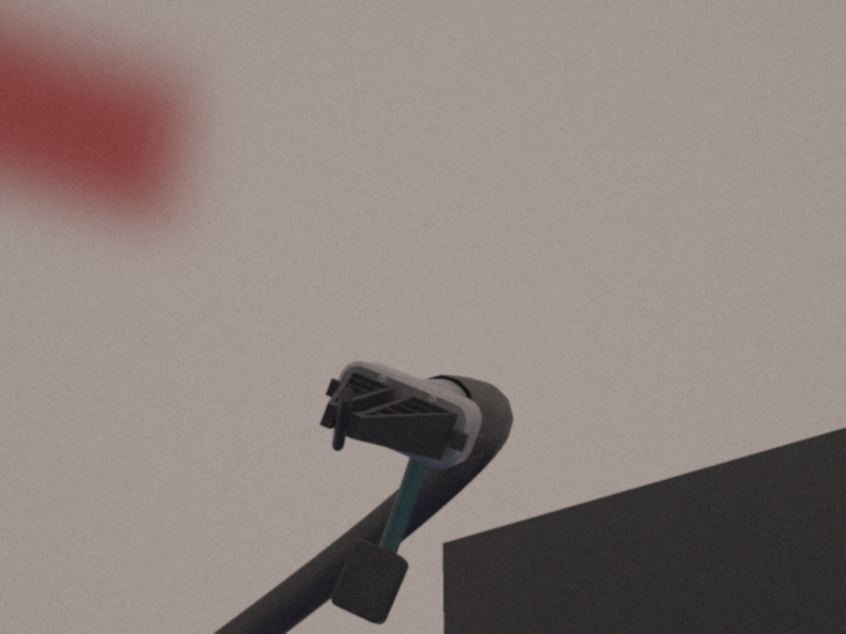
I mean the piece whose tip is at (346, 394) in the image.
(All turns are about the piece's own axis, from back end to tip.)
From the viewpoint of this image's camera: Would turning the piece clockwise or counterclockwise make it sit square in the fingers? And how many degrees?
21° clockwise
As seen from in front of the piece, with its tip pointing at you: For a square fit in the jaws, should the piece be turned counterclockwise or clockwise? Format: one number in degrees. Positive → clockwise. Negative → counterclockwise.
21
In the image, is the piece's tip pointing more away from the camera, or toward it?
toward
